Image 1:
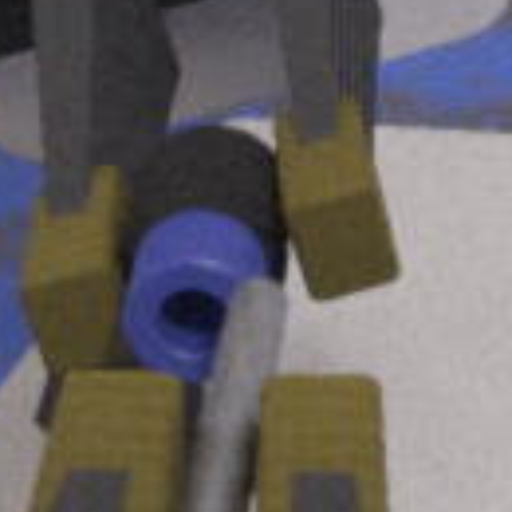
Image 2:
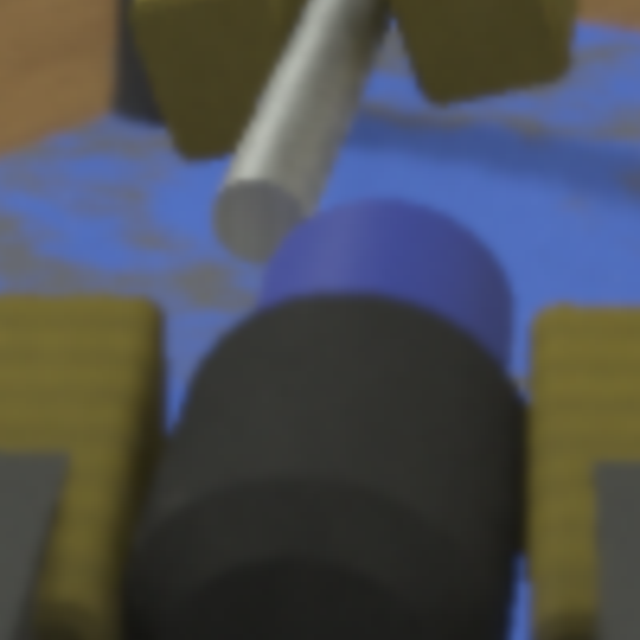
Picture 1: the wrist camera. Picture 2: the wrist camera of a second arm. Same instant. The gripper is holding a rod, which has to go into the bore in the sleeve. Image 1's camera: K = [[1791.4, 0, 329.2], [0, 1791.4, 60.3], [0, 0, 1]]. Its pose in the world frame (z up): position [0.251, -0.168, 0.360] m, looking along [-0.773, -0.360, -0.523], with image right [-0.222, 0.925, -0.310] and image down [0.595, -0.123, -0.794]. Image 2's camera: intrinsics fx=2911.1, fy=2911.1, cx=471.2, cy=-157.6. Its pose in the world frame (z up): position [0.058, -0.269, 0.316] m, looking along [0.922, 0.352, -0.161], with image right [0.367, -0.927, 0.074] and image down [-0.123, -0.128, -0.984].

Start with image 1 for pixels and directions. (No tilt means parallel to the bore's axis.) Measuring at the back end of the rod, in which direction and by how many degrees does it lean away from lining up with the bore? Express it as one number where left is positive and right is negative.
+3°
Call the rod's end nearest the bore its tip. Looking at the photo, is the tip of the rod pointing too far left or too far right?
It's pointing too far right.
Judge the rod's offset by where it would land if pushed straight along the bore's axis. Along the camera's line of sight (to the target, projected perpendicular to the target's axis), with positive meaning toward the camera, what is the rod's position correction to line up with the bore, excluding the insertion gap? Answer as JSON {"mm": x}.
{"mm": -4.0}
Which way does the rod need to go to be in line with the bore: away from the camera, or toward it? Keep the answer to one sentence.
It needs to go away from the camera.
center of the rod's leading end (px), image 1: (259, 303)
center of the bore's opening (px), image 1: (192, 323)
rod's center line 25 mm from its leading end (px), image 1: (214, 507)
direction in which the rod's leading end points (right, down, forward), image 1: [0.07, -0.35, 0.94]
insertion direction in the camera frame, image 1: [0.01, -0.35, 0.94]
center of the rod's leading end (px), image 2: (258, 222)
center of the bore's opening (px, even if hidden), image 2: (389, 307)
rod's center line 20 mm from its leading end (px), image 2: (349, 14)
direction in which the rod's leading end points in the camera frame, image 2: [-0.15, 0.38, -0.91]
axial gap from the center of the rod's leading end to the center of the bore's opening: 3.1 mm
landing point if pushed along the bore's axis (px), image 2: (245, 260)
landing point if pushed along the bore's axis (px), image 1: (261, 283)
